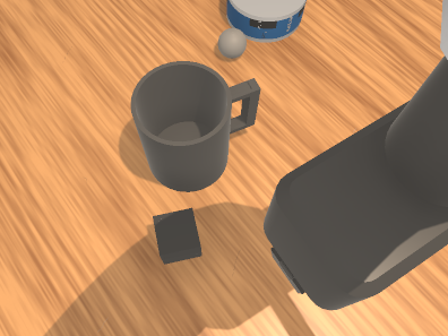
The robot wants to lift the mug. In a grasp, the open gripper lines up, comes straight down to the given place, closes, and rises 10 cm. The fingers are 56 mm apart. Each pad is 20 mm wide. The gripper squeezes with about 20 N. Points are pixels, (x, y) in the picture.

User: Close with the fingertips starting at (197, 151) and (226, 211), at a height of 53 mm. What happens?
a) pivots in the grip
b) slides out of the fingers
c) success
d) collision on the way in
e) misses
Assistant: c
